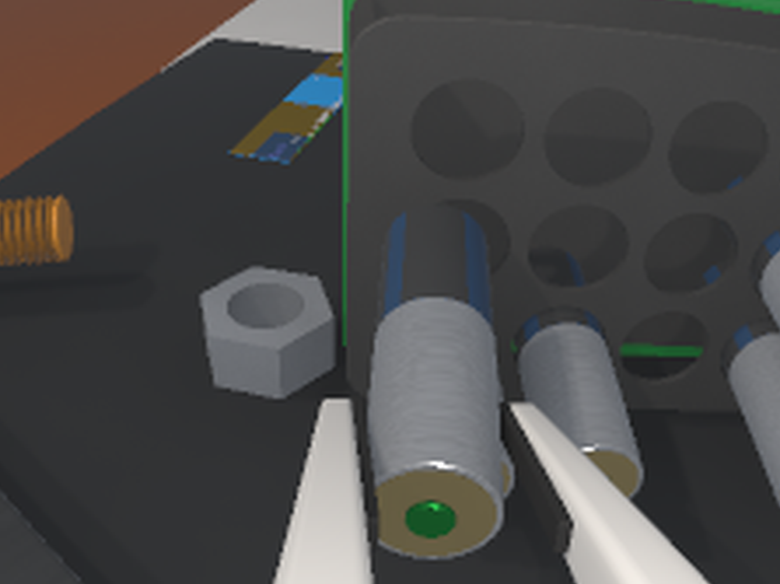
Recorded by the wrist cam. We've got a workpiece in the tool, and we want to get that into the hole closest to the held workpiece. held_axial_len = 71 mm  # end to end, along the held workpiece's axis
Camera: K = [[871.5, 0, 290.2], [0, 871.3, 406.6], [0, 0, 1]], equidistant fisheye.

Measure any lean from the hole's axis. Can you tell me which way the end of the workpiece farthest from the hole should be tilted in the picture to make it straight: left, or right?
Right

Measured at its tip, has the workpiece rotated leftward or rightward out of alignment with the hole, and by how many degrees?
Rightward, 3.8°

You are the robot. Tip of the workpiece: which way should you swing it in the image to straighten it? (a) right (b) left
b

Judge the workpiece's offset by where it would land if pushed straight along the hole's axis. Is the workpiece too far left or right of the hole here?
left

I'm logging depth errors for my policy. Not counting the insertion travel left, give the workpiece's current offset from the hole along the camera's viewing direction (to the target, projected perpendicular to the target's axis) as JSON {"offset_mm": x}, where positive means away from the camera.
{"offset_mm": -5}

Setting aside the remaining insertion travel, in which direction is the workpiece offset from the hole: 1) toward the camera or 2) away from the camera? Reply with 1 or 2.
1
